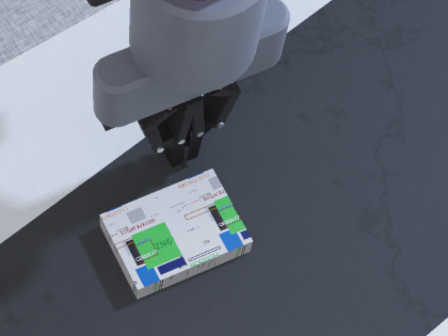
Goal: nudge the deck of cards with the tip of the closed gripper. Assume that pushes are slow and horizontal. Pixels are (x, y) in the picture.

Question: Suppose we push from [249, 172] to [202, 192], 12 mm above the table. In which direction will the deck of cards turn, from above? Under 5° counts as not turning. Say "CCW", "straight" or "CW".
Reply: CCW

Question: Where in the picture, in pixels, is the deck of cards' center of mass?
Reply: [175, 233]

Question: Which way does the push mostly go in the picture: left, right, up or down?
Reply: left
